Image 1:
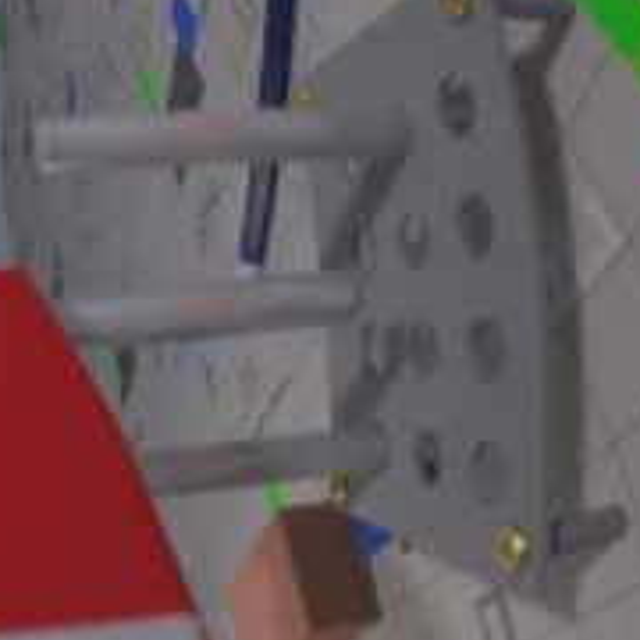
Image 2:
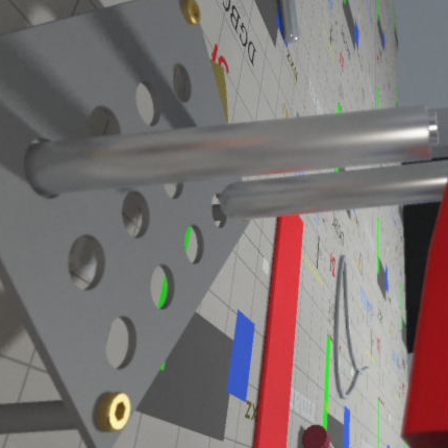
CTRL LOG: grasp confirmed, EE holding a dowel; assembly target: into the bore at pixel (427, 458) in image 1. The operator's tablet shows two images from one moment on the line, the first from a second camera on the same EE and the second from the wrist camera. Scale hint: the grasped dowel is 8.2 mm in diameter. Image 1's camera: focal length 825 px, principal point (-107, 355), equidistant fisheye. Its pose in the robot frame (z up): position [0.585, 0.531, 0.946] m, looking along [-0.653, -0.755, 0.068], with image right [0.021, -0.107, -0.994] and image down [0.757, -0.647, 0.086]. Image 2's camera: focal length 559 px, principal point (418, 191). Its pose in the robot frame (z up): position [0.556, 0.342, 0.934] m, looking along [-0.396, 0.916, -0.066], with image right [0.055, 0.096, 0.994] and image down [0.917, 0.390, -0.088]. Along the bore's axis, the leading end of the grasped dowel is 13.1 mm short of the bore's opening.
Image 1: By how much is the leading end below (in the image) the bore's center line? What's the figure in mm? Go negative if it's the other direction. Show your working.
Leading end at (360, 295), bore at (427, 458)
Gap along the axis ≈ 13.1 mm
Pushed straight in, it lands at (430, 290)
Its miss has a component of 167.2 px up in the image
Scale that way ≈ 6.44 px/mm
Offset = 167.2 / 6.44 = 26.0 mm
=> -26.0
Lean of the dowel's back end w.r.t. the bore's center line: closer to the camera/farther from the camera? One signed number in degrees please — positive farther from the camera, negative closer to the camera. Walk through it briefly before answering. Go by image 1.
If it were straight, the dowel would be seen about 61° from end-on
It's seen about 62° from end-on
Its back end leans 62 - 61 = 1° farther from the camera, so its leading end points closer to the camera
=> 1
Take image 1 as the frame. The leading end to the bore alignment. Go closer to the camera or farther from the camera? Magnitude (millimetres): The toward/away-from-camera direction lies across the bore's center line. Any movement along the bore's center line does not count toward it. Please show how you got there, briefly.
Image 1: leading end at (360, 295), bore at (427, 458)
Image 2: leading end at (221, 202), bore at (87, 262)
Let g be the gap along the axis, d the offset away from image 1's camera, and s the offset downward in image 1
s ≈ -26.0 mm
In image 1 it looks 6.4 mm out along the axis: 0.85 g + 0.53 d + 0.06 s = 6.4
In image 2 it looks 24.8 mm out along the axis: 0.82 g - 0.33 d - 0.47 s = 24.8
Solving: g = 13.0 mm, d = -5.8 mm
=> farther, 5.8 mm
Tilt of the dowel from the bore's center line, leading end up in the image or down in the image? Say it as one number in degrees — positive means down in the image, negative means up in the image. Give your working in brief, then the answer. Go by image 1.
Leading end at (360, 295)
30 mm back along its center line: (173, 314)
If it were straight, that would be at (174, 310)
The difference has a component of 3.6 px down in the image
At about 7.12 px/mm, that's 3.6 / 7.12 = 0.5 mm
Its back end leans asin(0.5 / 30) = 1° that way, so its leading end points up in the image
=> -1
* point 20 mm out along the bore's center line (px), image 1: (321, 474)
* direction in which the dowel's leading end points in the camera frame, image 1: [0.99, -0.10, -0.09]
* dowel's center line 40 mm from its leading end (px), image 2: (409, 184)
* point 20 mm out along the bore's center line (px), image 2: (202, 252)
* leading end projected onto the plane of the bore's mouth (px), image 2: (162, 208)
